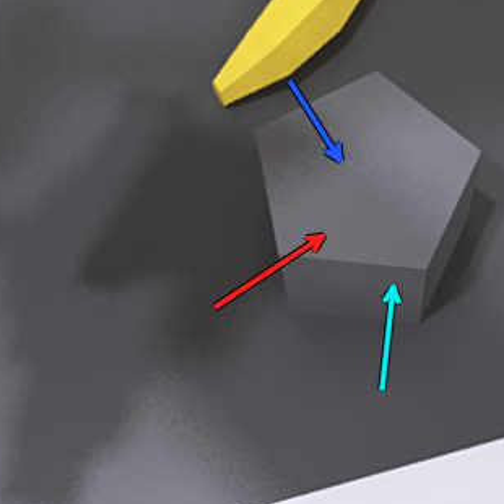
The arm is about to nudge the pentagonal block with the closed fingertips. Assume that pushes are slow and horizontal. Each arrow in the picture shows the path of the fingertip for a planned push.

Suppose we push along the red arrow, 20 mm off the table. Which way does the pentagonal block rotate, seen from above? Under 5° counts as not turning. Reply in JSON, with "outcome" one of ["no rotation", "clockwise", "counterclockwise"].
{"outcome": "no rotation"}
